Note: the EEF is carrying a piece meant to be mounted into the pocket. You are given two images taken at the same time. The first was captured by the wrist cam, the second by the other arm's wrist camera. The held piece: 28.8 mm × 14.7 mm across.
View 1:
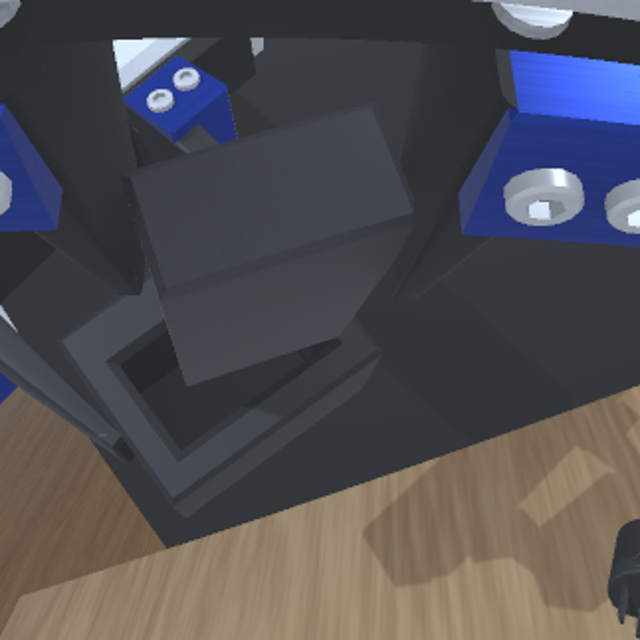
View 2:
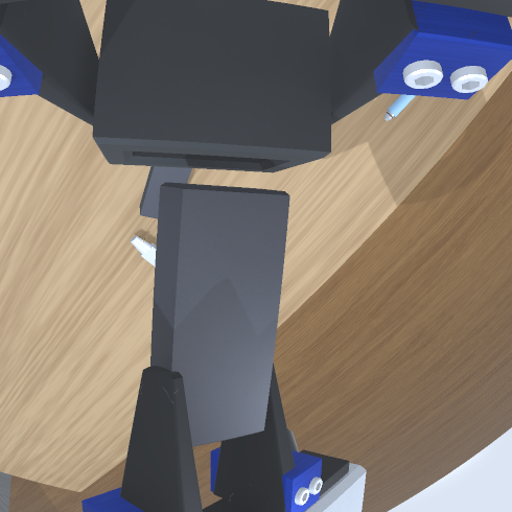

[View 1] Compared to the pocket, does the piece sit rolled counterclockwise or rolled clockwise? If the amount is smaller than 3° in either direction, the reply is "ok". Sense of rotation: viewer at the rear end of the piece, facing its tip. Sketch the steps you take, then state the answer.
Across its tip, its midline runs from (179, 347) to (319, 301)
Matched to the pocket, that would run from (189, 367) to (309, 282)
So it's rolled about 18° clockwise
Answer: Clockwise

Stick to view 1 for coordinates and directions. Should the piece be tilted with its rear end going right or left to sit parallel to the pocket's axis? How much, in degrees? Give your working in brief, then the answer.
Tip at (250, 324)
50 mm back along its center line: (263, 243)
If it were straight, that would be at (250, 210)
The difference has a component of 11.1 px right
At about 8.05 px/mm, that's 11.1 / 8.05 = 1.4 mm
Its rear end leans asin(1.4 / 50) = 2° that way, so its tip points left
Answer: Left, 2°

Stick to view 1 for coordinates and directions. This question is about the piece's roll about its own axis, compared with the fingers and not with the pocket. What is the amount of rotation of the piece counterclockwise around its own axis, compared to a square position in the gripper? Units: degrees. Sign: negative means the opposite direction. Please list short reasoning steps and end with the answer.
Across its tip, its midline runs from (179, 347) to (319, 301)
Square in the fingers, that would run from (176, 322) to (323, 326)
So it's rolled about 20° counterclockwise
Answer: 20

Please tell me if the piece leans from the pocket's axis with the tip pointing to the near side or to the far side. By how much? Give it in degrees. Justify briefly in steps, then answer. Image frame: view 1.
If it were straight, the piece would be seen about 17° from end-on
It's seen about 12° from end-on
Its rear end leans 17 - 12 = 5° to the near side, so its tip points to the far side
Answer: Far side, 5°

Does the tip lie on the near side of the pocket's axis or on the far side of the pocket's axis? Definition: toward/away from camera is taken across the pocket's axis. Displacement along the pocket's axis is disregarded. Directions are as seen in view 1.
Far side

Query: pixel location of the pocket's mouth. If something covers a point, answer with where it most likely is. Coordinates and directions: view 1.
(223, 352)

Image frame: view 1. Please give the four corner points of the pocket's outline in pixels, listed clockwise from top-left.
(117, 363), (265, 260), (329, 341), (180, 449)

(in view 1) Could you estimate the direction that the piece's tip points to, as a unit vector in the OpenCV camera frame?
[-0.07, 0.07, 1.00]

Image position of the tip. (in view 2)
(225, 186)

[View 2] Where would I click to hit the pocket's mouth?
(201, 161)

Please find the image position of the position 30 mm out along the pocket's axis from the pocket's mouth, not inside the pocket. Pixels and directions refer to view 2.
(197, 283)

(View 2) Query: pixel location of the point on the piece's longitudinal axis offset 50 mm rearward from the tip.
(210, 375)

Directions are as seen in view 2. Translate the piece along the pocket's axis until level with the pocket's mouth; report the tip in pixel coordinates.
(226, 163)

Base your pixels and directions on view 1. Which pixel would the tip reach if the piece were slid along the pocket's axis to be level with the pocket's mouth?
(250, 333)
